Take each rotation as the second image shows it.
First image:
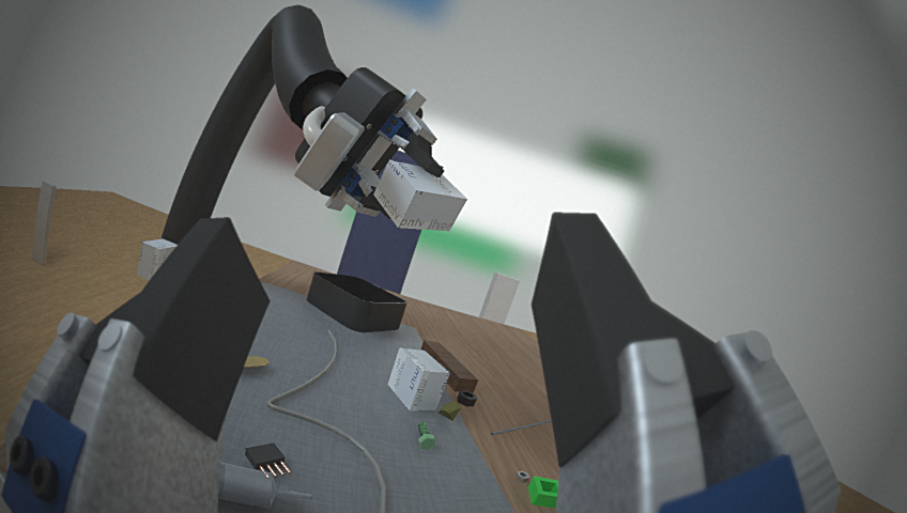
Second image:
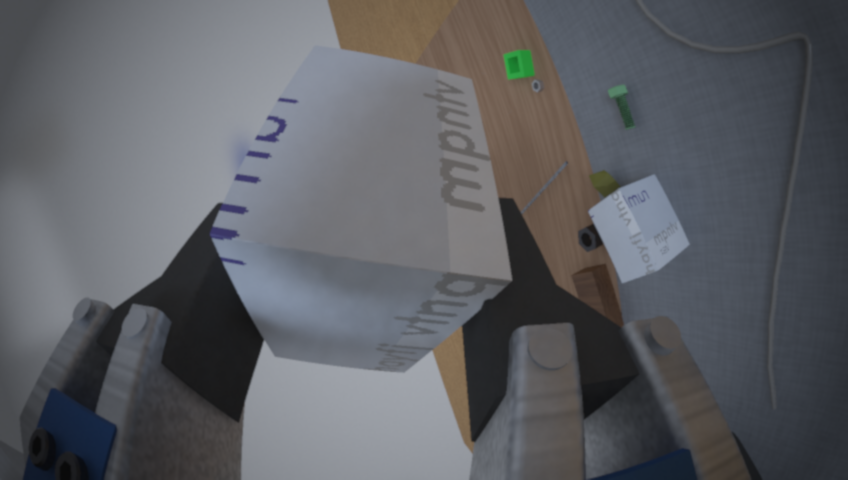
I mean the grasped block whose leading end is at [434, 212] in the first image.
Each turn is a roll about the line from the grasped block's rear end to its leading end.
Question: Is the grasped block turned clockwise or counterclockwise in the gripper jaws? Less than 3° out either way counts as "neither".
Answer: Clockwise
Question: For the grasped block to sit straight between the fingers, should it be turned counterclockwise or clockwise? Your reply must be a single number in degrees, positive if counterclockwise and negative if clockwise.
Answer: 16
